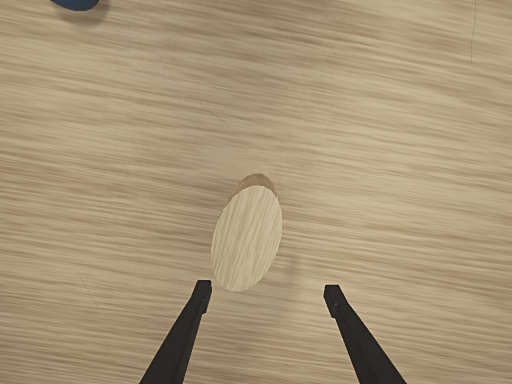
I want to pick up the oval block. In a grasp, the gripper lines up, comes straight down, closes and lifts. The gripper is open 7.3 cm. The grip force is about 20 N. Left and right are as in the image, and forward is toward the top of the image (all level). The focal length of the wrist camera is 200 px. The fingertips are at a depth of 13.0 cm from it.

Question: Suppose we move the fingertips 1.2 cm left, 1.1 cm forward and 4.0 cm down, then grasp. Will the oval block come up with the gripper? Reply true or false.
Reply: true

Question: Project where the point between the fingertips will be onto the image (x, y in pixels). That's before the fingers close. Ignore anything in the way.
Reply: (251, 240)

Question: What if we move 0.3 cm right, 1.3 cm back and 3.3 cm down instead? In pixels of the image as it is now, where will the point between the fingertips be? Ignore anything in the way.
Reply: (268, 271)

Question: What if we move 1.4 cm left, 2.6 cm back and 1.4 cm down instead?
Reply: (248, 302)

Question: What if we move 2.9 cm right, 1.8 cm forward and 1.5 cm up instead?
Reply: (323, 282)

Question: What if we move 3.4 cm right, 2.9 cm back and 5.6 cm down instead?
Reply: (300, 269)

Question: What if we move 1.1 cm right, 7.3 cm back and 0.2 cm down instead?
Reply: (280, 362)

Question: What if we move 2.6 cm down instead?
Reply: (266, 263)

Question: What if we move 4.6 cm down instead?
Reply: (265, 248)

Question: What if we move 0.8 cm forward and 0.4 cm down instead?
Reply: (267, 274)
